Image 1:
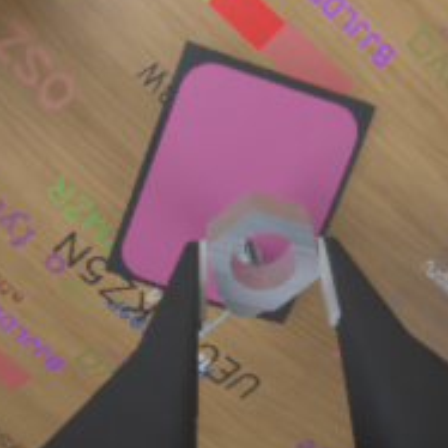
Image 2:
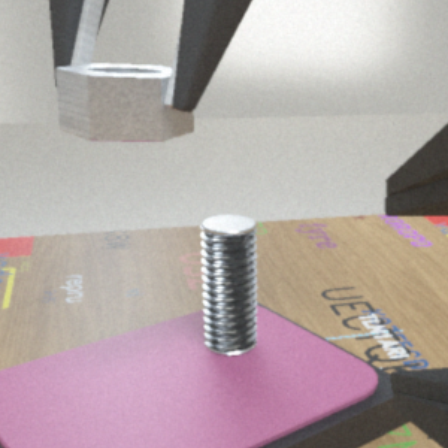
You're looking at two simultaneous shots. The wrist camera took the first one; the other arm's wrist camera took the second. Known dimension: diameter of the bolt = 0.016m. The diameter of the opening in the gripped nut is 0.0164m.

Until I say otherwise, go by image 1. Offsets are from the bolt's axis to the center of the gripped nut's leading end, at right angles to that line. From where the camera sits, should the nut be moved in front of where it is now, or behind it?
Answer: behind
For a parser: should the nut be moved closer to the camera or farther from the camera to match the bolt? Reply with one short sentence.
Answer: It should be moved farther from the camera.
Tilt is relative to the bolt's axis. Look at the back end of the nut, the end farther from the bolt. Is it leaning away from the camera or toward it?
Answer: Away
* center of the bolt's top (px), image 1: (246, 300)
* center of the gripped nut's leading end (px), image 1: (259, 239)
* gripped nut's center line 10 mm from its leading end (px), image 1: (263, 256)
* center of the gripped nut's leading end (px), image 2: (128, 131)
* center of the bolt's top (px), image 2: (229, 223)
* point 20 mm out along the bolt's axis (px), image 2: (228, 153)
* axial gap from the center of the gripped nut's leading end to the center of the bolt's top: 31.8 mm
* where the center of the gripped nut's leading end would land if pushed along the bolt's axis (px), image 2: (136, 261)
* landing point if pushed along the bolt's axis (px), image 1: (250, 200)
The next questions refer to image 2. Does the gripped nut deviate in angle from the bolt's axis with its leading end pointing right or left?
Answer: left
